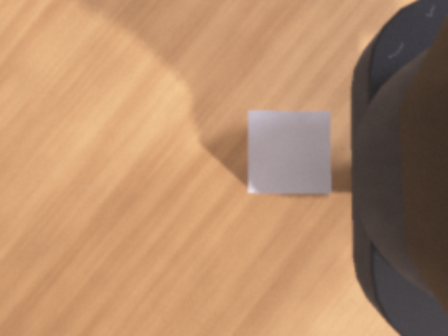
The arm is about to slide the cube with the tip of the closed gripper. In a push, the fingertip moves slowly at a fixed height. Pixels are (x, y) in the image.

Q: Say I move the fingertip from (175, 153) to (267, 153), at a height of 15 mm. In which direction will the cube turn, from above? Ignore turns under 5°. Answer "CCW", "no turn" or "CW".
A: no turn

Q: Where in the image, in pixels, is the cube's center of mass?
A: (287, 153)

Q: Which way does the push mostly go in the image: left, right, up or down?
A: right
